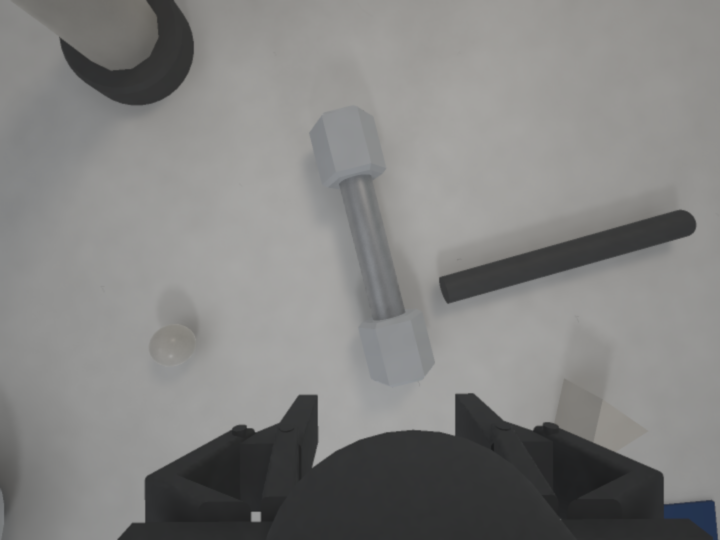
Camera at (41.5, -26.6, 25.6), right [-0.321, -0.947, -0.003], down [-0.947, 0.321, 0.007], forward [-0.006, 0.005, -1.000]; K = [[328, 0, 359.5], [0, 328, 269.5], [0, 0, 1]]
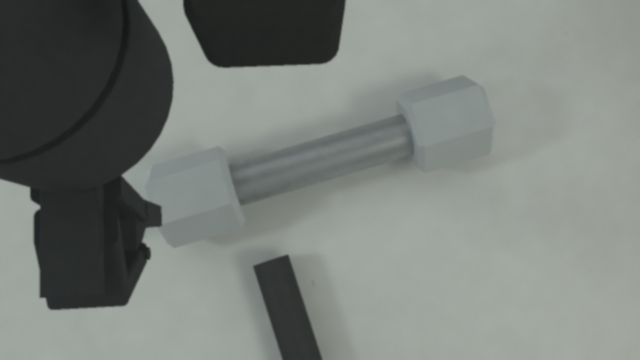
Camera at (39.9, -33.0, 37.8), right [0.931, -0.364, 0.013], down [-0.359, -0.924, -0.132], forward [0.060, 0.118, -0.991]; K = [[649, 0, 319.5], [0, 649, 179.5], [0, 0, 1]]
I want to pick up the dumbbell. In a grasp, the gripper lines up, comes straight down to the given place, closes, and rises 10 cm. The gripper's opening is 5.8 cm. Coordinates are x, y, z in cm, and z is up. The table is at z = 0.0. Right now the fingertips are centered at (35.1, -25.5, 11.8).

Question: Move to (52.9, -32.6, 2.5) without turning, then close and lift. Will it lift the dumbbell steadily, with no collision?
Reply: No.

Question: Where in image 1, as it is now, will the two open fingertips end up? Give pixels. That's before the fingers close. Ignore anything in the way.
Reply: (348, 86) and (431, 85)
